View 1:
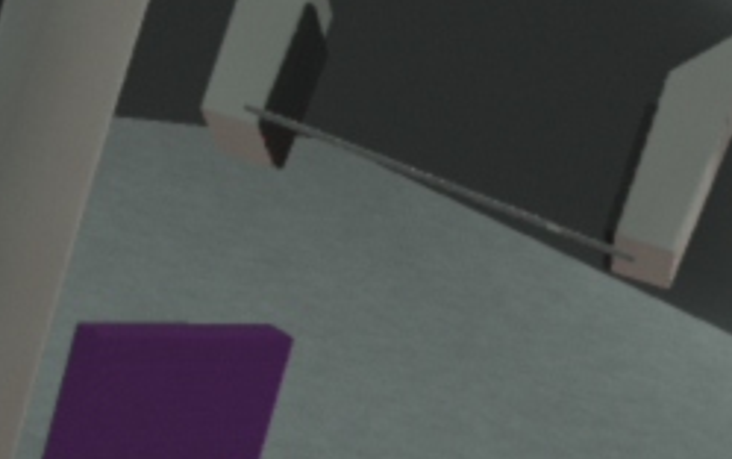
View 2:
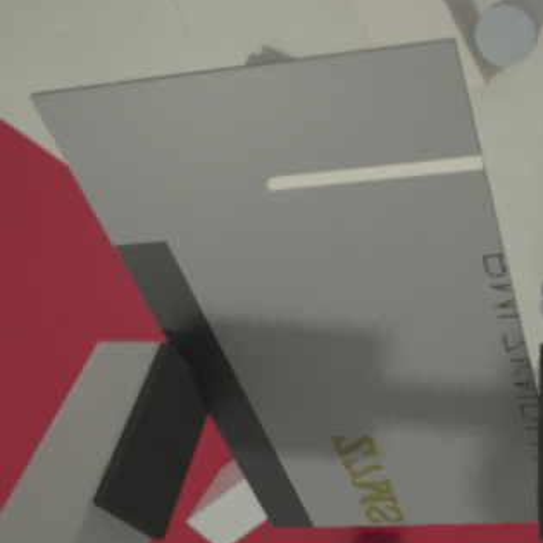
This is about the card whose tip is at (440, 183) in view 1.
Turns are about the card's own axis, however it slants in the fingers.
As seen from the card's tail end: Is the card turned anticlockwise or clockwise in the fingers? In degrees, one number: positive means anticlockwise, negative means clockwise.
4.5
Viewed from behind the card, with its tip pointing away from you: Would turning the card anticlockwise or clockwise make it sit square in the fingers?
clockwise
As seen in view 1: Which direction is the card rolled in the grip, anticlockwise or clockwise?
clockwise
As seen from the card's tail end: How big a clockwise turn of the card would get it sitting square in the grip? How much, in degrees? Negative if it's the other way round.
4.5
